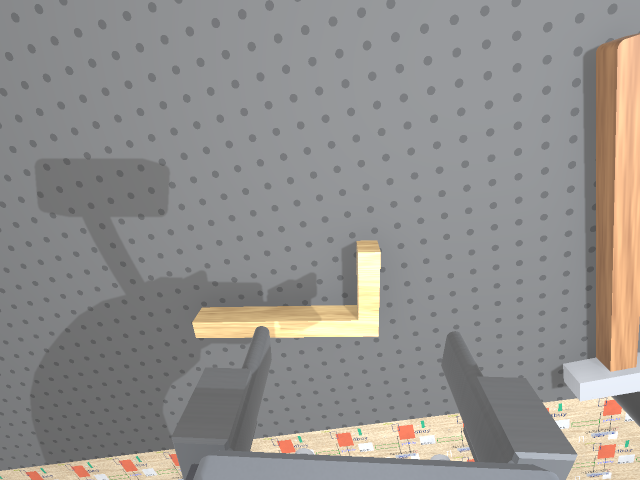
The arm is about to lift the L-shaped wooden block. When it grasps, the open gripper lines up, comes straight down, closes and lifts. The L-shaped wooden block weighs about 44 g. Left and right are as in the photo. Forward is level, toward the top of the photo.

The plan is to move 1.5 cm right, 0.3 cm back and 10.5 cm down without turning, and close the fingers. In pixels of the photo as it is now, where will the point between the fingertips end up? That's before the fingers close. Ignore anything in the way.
[369, 252]

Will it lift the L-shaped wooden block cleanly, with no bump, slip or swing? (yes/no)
yes

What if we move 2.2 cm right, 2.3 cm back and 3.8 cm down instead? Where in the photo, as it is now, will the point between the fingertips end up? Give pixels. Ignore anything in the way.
[388, 332]

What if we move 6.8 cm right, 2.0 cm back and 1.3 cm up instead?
[516, 409]

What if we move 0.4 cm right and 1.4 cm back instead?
[363, 370]

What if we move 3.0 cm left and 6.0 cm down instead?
[301, 276]
